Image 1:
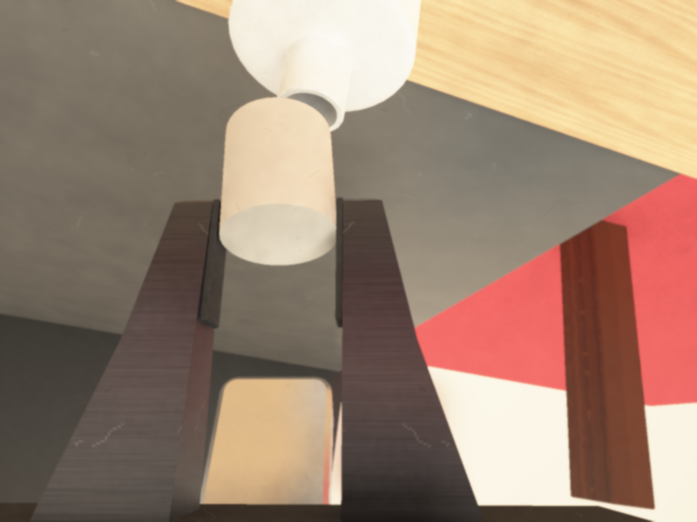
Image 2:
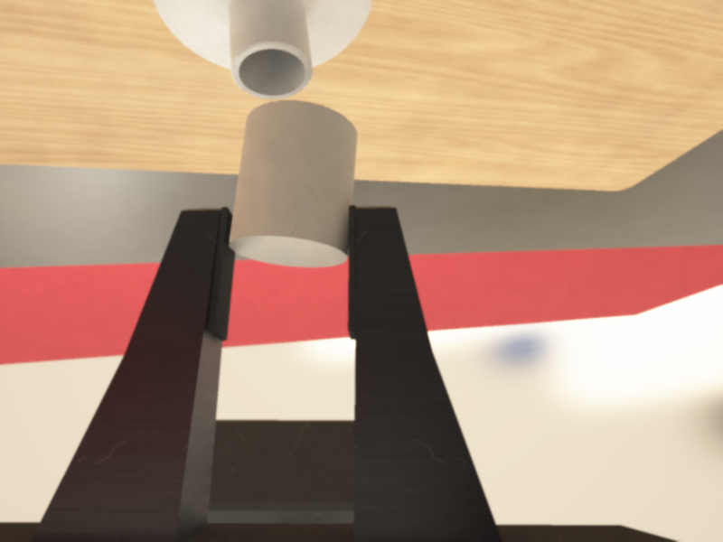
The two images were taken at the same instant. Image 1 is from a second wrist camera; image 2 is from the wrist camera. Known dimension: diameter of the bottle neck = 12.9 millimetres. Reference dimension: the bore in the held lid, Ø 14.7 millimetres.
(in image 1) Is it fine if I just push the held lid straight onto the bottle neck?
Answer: Not yet. Tilt the held lid's rear end 10 degrees left and 9 degrees away from the camera, pivoting on its leading end. Shift the held lid 4 mm right and 3 mm away from the camera. Then guide it straight on.
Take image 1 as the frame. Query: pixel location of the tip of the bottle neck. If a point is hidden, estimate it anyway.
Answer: x=309, y=112
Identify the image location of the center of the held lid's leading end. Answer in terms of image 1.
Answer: x=279, y=136
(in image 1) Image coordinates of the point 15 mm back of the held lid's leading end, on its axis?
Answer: x=279, y=207
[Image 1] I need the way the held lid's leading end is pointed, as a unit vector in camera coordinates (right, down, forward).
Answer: [-0.07, -0.88, 0.47]
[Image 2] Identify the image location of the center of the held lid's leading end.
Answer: x=302, y=130
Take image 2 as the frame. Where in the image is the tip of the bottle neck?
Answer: x=272, y=73
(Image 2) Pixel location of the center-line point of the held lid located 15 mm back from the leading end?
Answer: x=292, y=217
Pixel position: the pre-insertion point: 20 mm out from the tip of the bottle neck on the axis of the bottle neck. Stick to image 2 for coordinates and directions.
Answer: x=282, y=183
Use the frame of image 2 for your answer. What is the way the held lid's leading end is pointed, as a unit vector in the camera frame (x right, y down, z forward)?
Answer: [0.08, -0.97, 0.22]
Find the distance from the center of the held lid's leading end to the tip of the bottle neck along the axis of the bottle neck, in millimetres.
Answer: 9 mm
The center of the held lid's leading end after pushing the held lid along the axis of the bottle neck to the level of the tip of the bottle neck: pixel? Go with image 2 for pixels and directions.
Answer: x=298, y=86
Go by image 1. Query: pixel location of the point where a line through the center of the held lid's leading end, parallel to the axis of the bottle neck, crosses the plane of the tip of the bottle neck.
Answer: x=287, y=97
